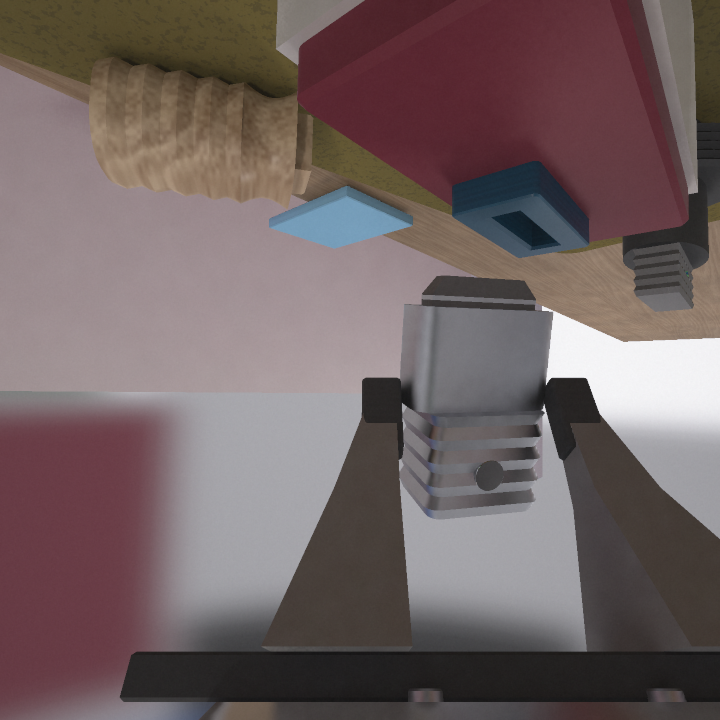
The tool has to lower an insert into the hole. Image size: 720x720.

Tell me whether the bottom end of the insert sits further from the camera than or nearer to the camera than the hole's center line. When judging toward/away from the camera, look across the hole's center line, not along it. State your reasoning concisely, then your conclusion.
Tip at (480, 278), hole at (525, 232)
Gap along the axis ≈ 11.9 mm
Pushed straight in, it lands at (481, 229)
Its miss has a component of 6.8 px nearer to the camera
Scale that way ≈ 1.4 px/mm
Offset = 6.8 / 1.4 = 4.9 mm
Answer: Nearer
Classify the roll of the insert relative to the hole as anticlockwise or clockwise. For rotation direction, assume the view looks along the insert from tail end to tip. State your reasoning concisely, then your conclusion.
Across its tip, its midline runs from (441, 275) to (518, 280)
Matched to the hole, that would run from (459, 275) to (498, 280)
So it's rolled about 35° anticlockwise
Answer: Anticlockwise
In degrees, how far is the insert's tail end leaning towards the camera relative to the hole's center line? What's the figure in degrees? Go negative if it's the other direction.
-11
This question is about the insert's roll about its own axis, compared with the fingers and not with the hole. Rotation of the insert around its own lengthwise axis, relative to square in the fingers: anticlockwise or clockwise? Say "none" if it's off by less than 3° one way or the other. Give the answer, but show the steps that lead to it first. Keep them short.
Across its tip, its midline runs from (441, 275) to (518, 280)
Square in the fingers, that would run from (437, 276) to (523, 280)
So it's rolled about 15° clockwise
Answer: Clockwise
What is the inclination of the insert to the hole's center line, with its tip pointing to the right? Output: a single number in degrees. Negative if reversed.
5
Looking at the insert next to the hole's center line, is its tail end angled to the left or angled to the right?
Left
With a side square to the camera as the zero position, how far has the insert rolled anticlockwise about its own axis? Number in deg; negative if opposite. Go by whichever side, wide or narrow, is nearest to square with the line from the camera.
-29
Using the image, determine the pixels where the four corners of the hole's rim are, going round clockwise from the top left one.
(488, 219), (518, 212), (557, 244), (531, 249)
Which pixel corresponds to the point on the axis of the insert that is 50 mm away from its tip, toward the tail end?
(464, 477)
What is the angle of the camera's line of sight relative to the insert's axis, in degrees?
87°
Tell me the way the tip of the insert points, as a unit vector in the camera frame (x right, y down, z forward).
[0.05, -0.99, -0.14]
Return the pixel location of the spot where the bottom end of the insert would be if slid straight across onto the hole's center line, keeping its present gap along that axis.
(525, 281)
